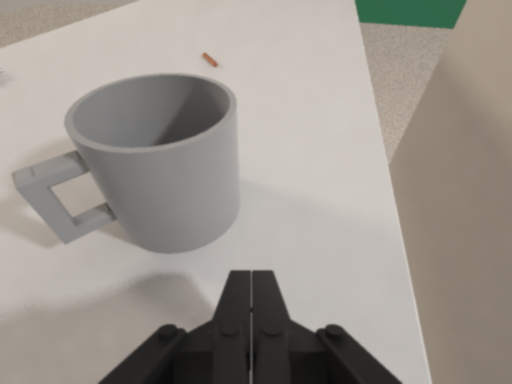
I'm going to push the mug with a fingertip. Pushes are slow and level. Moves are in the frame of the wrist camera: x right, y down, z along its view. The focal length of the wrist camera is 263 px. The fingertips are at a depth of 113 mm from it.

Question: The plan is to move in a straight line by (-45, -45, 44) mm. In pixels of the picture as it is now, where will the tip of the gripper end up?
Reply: (177, 192)

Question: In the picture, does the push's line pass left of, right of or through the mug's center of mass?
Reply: Through it

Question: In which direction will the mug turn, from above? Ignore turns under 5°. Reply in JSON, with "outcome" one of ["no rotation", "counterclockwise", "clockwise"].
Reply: {"outcome": "no rotation"}

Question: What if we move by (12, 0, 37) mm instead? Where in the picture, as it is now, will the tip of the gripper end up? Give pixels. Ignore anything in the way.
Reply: (273, 271)

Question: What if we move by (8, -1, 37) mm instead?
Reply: (266, 268)

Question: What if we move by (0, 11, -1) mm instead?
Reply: (252, 324)
